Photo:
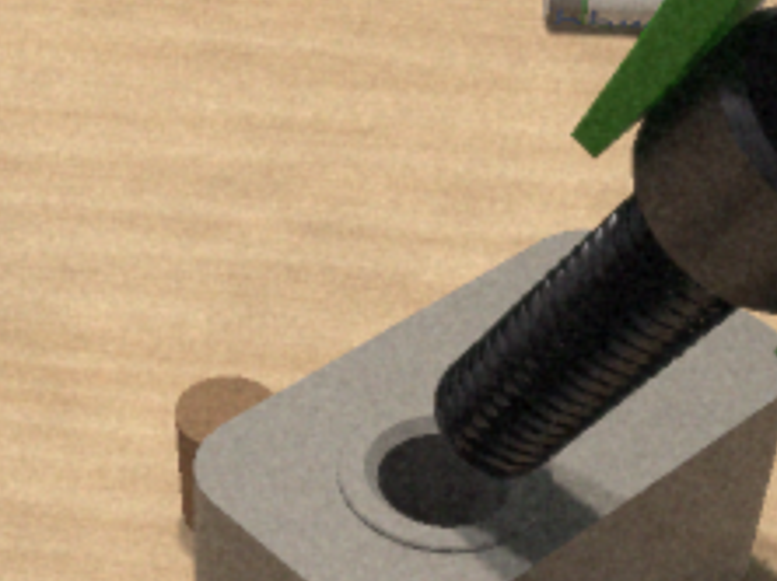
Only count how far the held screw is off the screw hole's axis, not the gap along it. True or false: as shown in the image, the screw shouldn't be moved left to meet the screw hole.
False
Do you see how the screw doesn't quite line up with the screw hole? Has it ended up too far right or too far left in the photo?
It's ended up too far right.
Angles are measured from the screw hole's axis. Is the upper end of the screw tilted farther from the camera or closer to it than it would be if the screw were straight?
closer
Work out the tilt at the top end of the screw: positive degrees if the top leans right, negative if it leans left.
+25°
